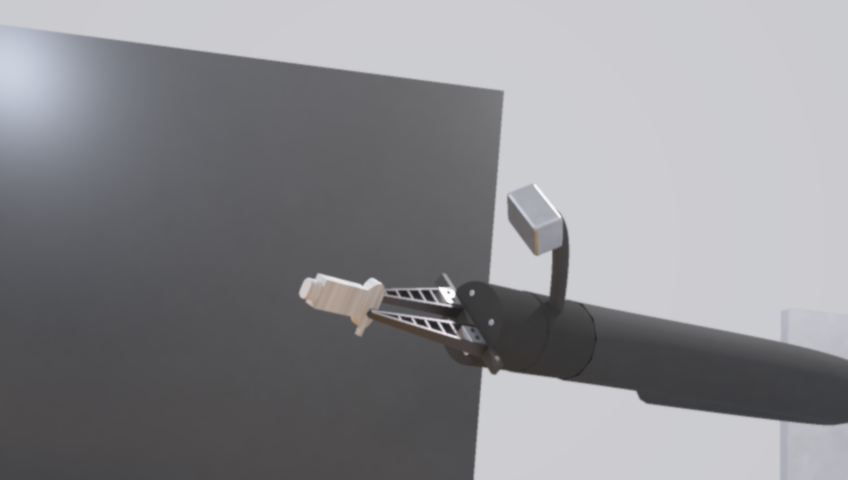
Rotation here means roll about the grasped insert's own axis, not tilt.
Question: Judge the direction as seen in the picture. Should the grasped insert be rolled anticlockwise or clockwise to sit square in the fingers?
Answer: Clockwise
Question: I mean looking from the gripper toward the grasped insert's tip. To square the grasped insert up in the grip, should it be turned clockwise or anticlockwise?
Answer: Anticlockwise
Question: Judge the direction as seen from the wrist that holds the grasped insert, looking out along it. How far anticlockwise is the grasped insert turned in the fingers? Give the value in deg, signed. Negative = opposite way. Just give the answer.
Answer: -22
